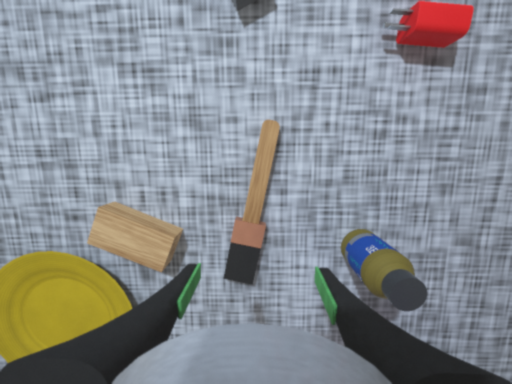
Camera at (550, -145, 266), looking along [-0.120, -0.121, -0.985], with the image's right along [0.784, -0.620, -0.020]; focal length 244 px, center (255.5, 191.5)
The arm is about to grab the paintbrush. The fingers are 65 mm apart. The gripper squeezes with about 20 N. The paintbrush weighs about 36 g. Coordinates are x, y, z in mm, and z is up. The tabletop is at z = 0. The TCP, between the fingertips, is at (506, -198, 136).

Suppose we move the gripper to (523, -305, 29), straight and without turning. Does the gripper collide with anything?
Yes

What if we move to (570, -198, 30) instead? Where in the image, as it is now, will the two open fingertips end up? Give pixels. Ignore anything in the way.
(277, 179) and (344, 181)

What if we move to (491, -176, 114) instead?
(171, 242) and (269, 245)
